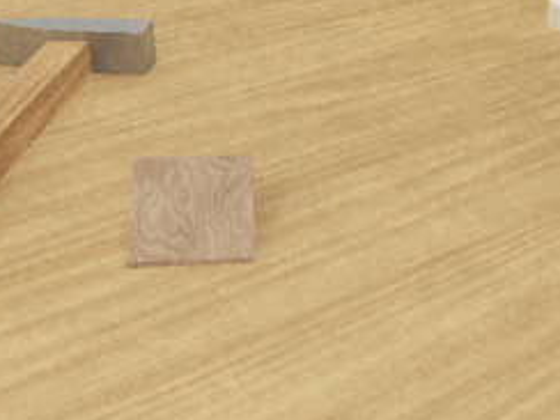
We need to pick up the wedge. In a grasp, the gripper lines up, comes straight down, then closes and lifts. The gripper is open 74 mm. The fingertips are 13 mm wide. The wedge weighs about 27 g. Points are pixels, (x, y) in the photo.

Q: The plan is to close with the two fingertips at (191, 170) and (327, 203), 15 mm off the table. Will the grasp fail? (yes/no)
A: yes
